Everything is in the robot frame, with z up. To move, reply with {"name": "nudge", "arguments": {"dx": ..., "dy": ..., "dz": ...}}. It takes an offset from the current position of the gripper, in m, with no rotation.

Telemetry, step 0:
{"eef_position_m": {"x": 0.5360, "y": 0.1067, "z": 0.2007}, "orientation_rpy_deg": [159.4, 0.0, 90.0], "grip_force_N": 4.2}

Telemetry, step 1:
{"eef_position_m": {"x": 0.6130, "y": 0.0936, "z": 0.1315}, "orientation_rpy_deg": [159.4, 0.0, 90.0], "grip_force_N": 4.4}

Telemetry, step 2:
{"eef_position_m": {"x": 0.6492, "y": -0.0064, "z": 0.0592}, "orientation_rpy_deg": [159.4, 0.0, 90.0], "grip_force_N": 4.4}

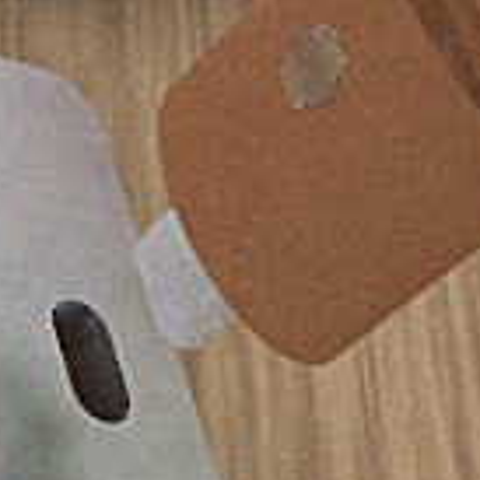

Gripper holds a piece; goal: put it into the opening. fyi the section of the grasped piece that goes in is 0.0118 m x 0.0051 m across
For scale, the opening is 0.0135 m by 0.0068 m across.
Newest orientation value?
[159.4, 0.0, 90.0]
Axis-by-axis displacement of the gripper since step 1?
{"x": 0.0362, "y": -0.1000, "z": -0.0723}
